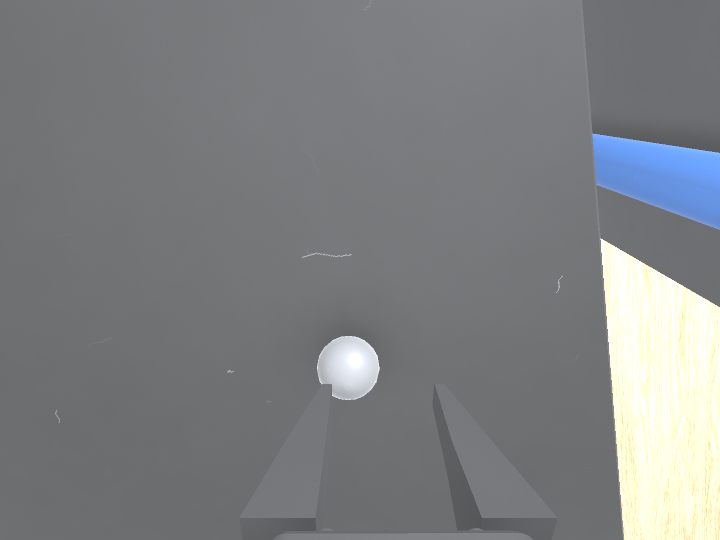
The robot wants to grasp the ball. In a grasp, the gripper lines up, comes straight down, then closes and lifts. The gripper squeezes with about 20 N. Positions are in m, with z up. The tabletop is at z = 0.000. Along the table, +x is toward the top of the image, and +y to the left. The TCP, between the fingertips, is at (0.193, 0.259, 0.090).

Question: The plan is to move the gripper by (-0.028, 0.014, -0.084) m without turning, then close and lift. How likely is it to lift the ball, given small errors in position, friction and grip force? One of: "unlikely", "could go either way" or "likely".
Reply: could go either way

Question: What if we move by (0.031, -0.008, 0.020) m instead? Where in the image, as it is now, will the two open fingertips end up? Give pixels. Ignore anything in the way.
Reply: (349, 358) and (473, 358)

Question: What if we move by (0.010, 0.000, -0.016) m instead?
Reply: (333, 350) and (428, 350)
